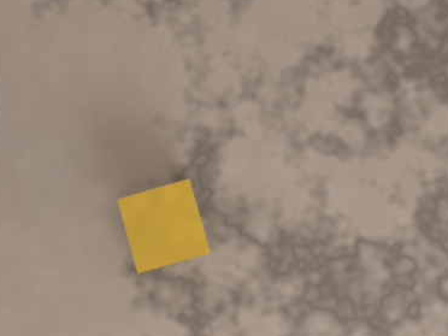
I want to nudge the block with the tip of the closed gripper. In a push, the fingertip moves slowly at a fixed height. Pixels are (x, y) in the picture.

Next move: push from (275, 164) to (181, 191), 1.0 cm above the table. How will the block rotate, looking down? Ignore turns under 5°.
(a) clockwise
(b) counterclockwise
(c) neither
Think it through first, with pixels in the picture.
In the picture, it goes mostly left.
The center of mass is at (164, 225).
The push's line passes above the center of mass.
Pushing left, above the center of mass, turns it counterclockwise.
Answer: b
